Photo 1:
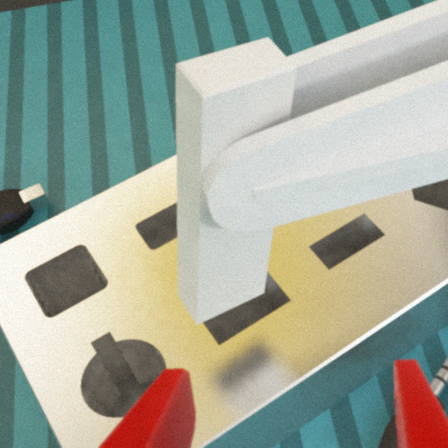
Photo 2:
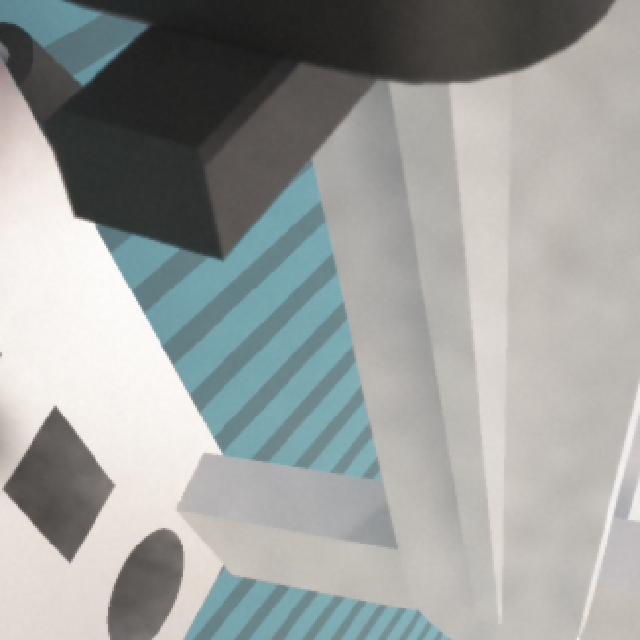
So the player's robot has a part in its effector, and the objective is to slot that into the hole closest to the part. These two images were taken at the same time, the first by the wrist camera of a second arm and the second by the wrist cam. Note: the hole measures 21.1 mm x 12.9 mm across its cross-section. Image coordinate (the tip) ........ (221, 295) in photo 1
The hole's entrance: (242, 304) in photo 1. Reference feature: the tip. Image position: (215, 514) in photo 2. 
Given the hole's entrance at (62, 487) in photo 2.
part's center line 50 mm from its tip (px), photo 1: (232, 136)
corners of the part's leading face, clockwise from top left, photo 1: (180, 297), (243, 268), (260, 293), (197, 323)
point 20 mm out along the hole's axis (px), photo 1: (231, 259)
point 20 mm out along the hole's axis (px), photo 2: (196, 534)
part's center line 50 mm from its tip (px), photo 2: (568, 577)
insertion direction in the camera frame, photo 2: [-0.92, -0.31, 0.22]
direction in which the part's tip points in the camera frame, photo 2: [-0.92, -0.17, 0.35]
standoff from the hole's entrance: 18 mm
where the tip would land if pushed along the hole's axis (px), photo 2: (101, 475)
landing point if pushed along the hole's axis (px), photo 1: (232, 333)
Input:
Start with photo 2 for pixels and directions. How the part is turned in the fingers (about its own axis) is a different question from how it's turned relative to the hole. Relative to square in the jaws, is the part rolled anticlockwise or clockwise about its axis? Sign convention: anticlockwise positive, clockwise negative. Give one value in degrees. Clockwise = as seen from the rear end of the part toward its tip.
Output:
12
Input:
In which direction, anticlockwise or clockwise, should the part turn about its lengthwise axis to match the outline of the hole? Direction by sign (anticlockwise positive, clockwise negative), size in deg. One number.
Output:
1
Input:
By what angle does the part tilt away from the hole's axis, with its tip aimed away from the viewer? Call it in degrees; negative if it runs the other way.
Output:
8
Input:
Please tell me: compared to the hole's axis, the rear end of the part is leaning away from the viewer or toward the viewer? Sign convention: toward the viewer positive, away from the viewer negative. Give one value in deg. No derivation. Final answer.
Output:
8
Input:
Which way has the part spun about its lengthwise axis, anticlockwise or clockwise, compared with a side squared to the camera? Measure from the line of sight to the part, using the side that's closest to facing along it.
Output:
clockwise
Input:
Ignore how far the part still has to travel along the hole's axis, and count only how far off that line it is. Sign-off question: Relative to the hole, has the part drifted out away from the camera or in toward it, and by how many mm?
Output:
Out away from the camera, 8 mm
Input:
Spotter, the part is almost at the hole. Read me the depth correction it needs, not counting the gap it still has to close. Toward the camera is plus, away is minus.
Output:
+8 mm
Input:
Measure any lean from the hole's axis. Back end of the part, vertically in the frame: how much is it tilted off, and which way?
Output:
8°, up
